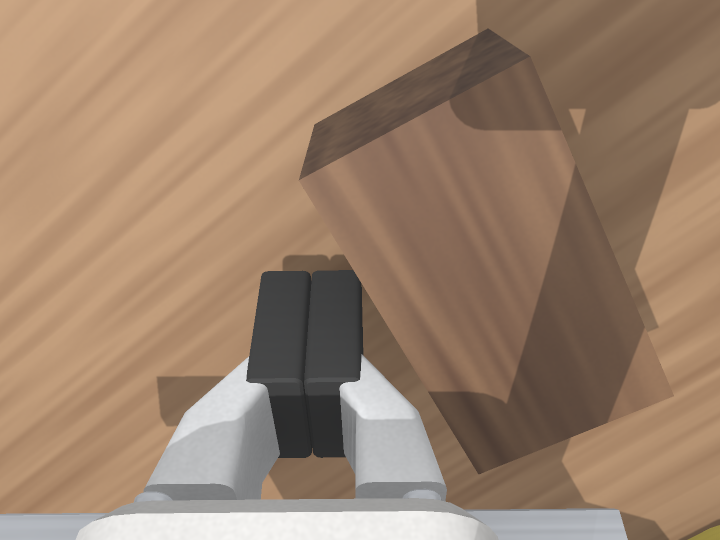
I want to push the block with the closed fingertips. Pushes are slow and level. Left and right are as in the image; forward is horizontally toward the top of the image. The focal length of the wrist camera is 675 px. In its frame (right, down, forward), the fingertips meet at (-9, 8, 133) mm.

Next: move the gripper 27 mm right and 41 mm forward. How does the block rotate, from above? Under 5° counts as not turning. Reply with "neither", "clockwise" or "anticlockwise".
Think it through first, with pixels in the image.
The push goes from (315, 312) to (466, 103).
In the image, it goes mostly up.
The center of mass is at (483, 251). Projected to the push's height, it's at (475, 231).
The push's line passes left of the center of mass.
Pushing up, left of the center of mass, turns it clockwise.
Answer: clockwise

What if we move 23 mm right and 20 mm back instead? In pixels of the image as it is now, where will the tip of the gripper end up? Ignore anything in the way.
(429, 395)
